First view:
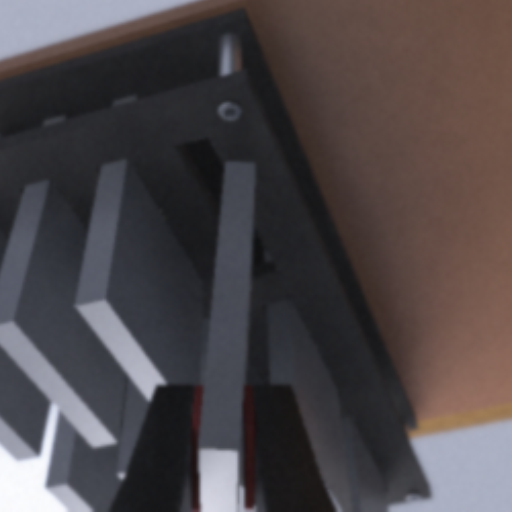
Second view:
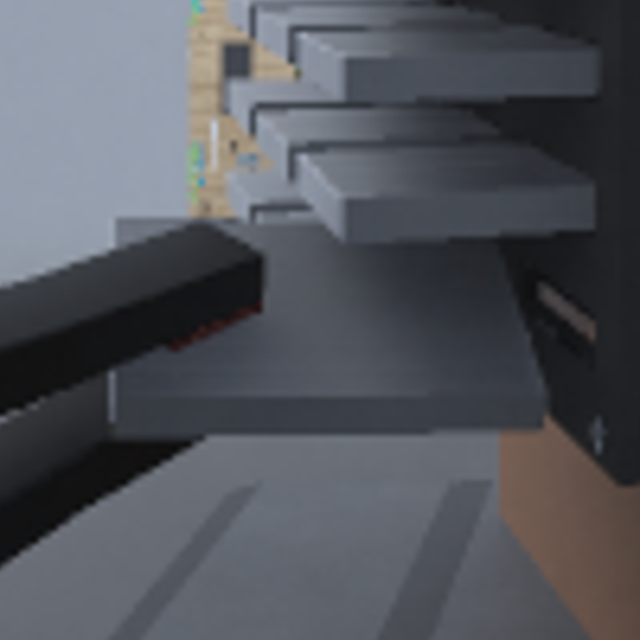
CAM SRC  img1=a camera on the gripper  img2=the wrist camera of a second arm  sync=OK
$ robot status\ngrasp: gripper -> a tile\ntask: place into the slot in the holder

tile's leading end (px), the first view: [239, 233]
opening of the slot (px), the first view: [230, 214]
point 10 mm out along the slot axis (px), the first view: [230, 249]
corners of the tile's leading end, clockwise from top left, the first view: [225, 160], [255, 162], [250, 296], [225, 294]
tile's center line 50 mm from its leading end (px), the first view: [222, 470]
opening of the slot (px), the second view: [552, 308]
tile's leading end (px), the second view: [515, 321]
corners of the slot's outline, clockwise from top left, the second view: [516, 257], [595, 318], [595, 368], [516, 301]
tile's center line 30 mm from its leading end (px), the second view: [310, 320]
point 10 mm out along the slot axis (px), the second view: [486, 313]
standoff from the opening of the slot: 0.0054 m
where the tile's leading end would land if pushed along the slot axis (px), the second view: [551, 318]
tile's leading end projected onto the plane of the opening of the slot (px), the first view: [238, 215]
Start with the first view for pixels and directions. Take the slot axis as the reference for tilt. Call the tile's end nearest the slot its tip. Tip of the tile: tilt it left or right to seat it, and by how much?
Left by 4°
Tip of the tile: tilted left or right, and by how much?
Right by 4°
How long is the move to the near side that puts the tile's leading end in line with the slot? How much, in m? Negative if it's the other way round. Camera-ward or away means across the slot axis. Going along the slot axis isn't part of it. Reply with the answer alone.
0.0003
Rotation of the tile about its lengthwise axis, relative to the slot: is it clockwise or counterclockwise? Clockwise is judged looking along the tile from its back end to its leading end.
clockwise
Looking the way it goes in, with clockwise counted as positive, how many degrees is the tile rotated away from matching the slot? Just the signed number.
+20
